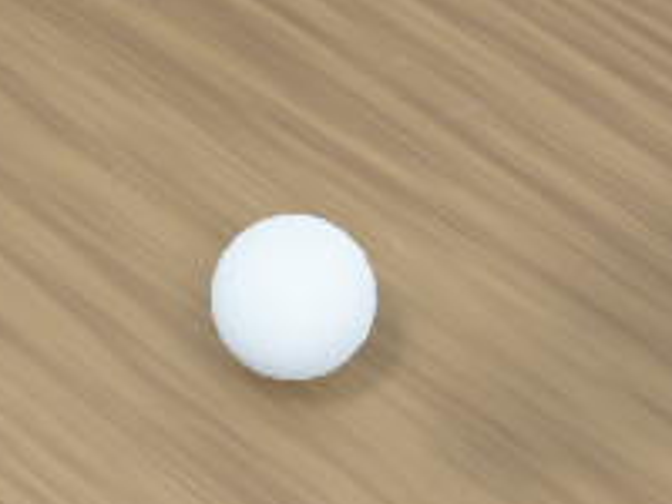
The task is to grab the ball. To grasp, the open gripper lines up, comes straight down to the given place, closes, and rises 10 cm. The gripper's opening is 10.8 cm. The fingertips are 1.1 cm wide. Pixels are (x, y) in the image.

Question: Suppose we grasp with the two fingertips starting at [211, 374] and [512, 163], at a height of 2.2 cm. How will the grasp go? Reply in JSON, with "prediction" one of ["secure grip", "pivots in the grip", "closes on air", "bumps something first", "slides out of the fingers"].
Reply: {"prediction": "secure grip"}
